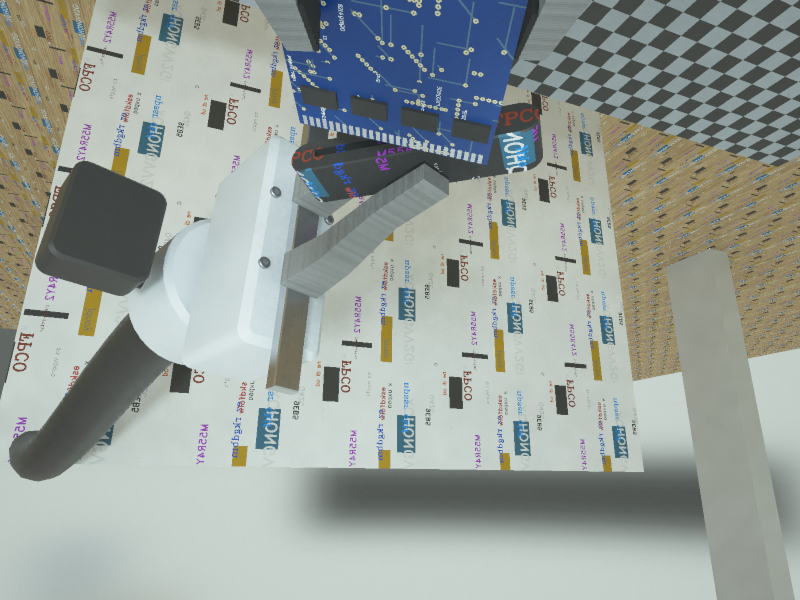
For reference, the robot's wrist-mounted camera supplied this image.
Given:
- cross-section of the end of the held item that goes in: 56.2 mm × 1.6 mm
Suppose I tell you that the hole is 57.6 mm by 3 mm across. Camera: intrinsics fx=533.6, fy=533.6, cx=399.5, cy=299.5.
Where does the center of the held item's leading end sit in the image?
x=392, y=142
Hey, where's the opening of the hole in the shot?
x=397, y=138
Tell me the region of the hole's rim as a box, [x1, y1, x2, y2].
[314, 117, 487, 156]
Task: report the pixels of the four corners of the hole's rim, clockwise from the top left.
x=315, y=149, x=487, y=117, x=487, y=125, x=314, y=156
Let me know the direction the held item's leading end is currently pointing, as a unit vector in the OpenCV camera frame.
[-0.01, 0.40, 0.92]
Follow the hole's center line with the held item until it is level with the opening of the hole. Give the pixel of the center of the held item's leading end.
x=403, y=165
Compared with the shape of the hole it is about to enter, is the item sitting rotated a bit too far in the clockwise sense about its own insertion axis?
Yes
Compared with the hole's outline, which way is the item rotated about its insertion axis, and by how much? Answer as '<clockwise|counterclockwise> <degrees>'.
clockwise 14
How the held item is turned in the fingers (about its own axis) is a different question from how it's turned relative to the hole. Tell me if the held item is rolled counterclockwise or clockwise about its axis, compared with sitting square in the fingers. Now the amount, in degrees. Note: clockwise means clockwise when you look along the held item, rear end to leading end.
Clockwise, 13°
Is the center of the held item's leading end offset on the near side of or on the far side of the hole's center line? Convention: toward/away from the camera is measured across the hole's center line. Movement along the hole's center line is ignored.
Near side
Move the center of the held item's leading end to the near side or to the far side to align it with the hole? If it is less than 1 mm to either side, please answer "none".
Far side
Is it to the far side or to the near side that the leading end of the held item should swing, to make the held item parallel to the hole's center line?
Near side
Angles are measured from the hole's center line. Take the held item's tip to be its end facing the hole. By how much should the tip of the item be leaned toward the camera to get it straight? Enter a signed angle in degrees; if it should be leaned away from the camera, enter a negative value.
7°
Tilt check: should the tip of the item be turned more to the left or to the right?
right
